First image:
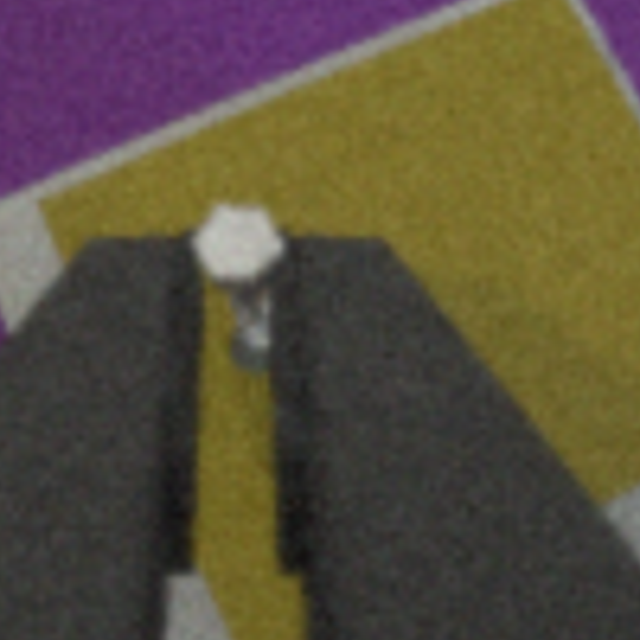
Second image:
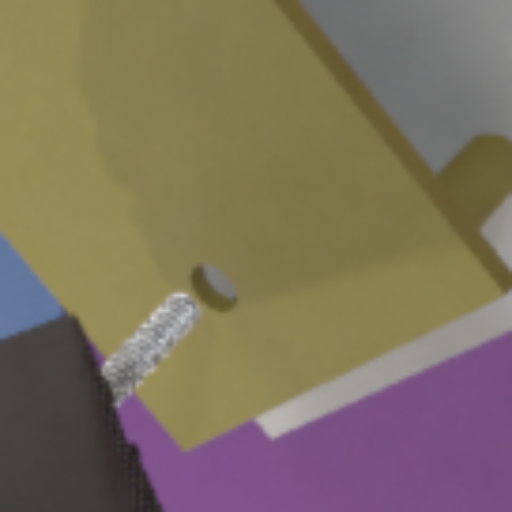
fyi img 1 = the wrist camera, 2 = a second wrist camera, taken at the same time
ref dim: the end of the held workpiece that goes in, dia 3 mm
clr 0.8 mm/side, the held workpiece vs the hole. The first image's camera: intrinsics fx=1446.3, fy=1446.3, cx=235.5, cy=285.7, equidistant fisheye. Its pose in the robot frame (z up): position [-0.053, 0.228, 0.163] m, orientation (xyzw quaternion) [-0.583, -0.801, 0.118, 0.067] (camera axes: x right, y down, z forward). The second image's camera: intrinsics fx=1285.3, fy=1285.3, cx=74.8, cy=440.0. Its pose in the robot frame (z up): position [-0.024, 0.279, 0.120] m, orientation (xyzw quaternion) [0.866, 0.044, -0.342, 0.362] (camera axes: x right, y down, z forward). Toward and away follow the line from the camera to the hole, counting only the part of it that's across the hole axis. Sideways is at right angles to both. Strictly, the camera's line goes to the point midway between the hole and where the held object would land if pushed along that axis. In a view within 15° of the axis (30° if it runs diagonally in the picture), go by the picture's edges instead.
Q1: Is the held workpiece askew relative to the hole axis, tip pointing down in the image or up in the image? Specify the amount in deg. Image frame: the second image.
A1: up, 2°

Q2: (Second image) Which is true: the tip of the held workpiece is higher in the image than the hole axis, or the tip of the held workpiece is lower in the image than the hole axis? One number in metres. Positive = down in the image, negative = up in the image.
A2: -0.0004

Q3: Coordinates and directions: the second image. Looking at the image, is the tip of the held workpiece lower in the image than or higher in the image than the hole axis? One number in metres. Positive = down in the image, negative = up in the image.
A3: -0.0004
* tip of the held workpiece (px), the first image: (260,332)
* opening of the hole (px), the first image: (256,344)
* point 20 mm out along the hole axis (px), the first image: (251,274)
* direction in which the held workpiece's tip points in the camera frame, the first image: [0.08, 0.27, 0.96]
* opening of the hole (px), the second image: (213,288)
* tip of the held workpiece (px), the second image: (186,306)
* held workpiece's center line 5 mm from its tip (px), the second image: (150,344)
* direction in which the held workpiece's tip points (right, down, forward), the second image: [0.60, -0.64, 0.48]
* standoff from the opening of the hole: 0.0032 m
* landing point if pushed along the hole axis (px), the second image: (210,284)
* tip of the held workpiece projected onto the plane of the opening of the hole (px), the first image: (261,342)
